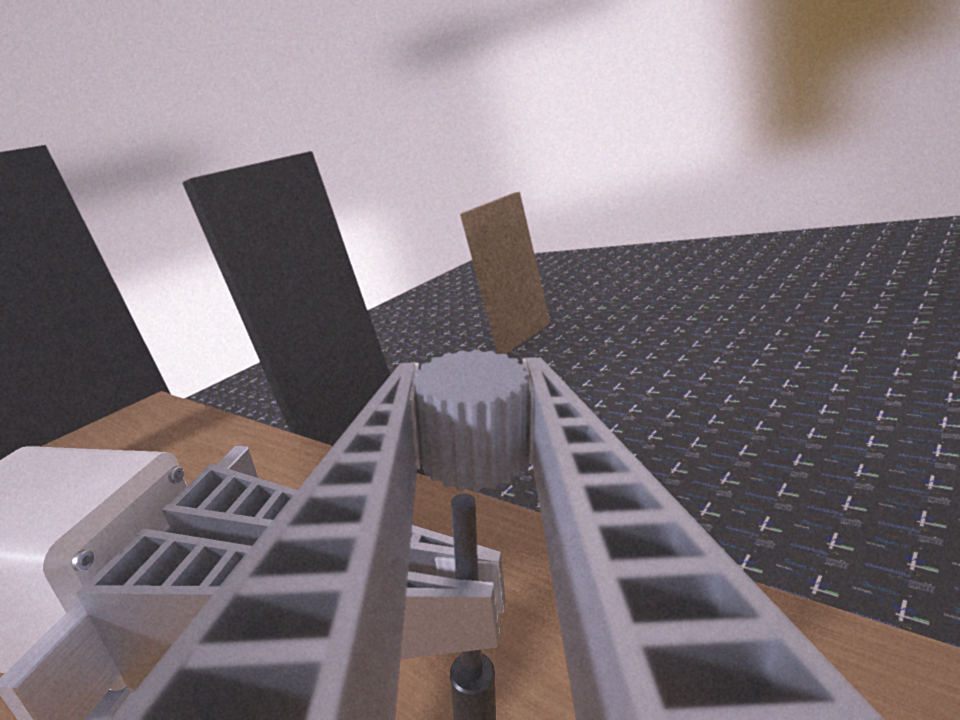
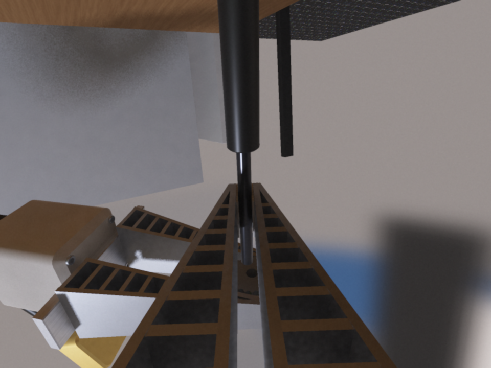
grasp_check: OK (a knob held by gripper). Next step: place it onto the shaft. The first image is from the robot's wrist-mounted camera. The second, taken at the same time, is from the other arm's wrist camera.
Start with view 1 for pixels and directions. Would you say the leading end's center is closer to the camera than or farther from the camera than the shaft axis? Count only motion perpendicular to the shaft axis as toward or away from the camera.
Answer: Farther
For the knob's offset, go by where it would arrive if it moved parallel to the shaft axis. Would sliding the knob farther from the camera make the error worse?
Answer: Yes
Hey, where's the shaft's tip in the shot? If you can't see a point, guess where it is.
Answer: (463, 501)
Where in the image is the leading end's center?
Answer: (474, 456)
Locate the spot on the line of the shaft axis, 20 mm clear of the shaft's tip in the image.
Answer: (459, 428)
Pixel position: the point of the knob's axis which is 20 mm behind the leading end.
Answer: (471, 377)
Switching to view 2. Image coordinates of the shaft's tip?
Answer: (247, 260)
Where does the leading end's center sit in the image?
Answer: (251, 273)
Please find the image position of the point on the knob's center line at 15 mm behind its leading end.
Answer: (252, 292)
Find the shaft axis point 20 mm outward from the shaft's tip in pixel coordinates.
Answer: (248, 288)
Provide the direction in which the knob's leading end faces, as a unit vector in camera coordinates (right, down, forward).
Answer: [-0.03, -0.87, -0.49]
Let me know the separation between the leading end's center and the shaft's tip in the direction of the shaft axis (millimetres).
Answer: 11.3 mm
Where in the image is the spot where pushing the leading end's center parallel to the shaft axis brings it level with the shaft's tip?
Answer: (251, 256)
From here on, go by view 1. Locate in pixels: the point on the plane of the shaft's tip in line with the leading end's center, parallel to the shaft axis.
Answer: (476, 496)
